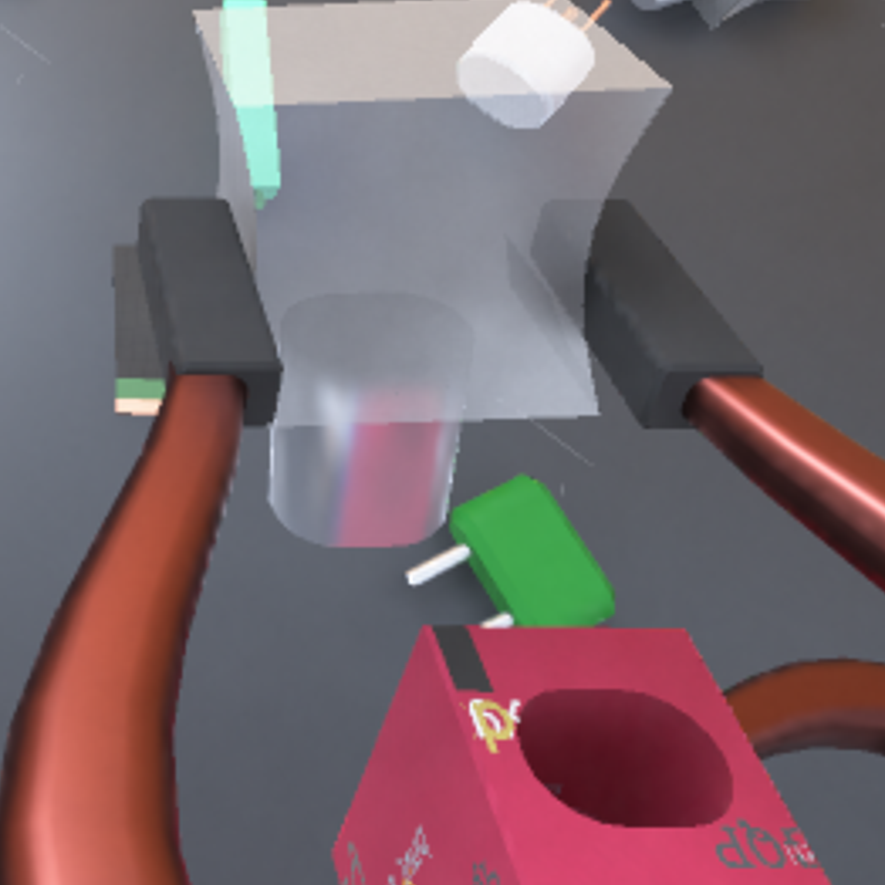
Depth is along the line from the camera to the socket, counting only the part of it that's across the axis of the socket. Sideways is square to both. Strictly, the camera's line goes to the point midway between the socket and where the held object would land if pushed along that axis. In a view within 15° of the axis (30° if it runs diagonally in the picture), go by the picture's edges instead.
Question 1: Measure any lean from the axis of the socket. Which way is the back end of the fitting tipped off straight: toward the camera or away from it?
The back end is tipped away from the camera.

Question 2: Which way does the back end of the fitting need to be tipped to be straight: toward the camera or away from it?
The back end needs to be tipped toward the camera.

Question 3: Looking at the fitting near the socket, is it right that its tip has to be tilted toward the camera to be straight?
No

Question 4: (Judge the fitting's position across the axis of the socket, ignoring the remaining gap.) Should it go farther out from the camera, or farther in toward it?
Farther in toward the camera, 12.7 mm.

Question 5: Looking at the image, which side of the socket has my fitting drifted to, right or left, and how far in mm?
Left, 32.2 mm

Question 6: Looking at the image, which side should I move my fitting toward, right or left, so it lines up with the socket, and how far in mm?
Right, 32.2 mm

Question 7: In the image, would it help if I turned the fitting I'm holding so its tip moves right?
No

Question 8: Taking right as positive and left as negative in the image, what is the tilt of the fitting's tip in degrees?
8°

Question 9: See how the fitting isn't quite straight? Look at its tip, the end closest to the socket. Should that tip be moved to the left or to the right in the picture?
Left
